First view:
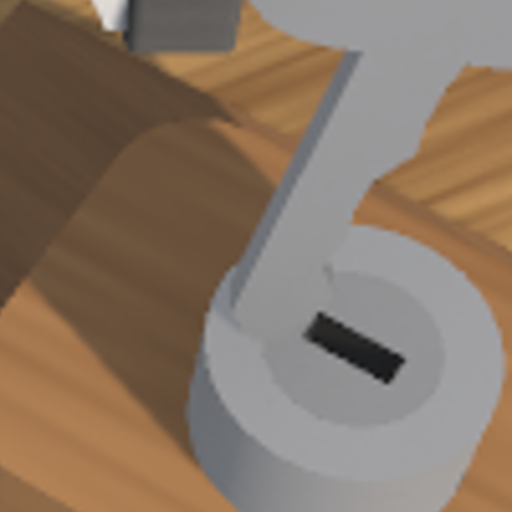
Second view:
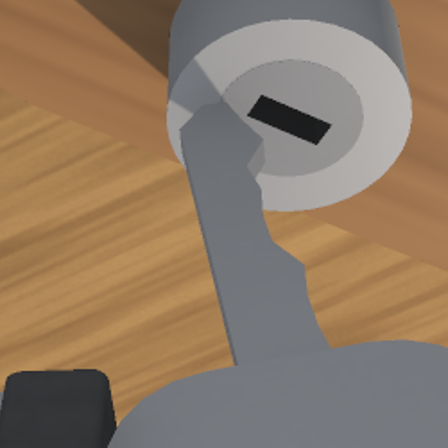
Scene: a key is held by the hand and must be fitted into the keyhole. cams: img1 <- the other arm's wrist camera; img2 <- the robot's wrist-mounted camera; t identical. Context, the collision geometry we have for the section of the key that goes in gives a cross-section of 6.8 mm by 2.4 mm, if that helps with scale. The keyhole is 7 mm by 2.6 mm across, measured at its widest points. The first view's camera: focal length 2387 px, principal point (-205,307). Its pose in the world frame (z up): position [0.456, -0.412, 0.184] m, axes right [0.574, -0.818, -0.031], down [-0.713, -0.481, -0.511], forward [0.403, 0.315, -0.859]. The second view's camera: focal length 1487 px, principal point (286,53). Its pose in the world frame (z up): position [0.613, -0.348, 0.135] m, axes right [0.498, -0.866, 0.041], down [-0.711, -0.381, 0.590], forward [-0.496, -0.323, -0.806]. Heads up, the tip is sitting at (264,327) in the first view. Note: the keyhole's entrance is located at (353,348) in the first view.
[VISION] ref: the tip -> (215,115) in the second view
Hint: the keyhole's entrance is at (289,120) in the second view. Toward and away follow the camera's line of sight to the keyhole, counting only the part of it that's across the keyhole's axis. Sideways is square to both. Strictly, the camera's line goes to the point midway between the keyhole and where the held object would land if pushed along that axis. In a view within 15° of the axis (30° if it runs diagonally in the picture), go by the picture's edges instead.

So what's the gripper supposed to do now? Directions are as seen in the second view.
Swing the key's back end 9° left and 4° farther from the camera, pivoting on its tip. Roll it 32° clockwise, as seen from its back end. Move the key 6.4 mm right and 1.1 mm farther from the camera. Then guide it straight in.
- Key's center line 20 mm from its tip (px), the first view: (355,157)
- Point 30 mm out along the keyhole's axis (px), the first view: (437,103)
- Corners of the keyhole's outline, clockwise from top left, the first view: (319,311), (406,358), (389,385), (301,337)
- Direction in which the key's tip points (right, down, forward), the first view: [-0.13, 0.56, 0.82]
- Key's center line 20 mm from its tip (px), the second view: (257,263)
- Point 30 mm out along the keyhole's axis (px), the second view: (307,388)
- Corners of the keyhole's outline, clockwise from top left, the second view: (261,94), (332,124), (316,145), (246,115)
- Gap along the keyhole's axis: 0.4 mm
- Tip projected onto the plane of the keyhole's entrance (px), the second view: (215,112)
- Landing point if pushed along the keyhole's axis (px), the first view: (263,329)
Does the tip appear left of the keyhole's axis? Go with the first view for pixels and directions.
Yes
